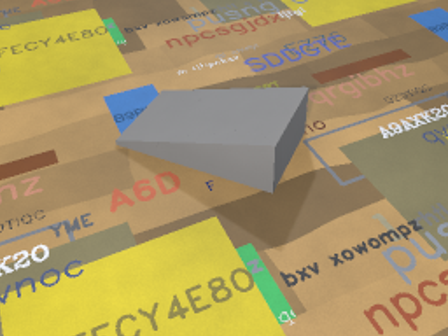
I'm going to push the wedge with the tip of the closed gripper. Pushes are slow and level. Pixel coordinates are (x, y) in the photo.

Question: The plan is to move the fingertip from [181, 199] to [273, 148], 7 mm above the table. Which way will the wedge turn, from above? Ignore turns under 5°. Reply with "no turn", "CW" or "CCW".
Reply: CCW
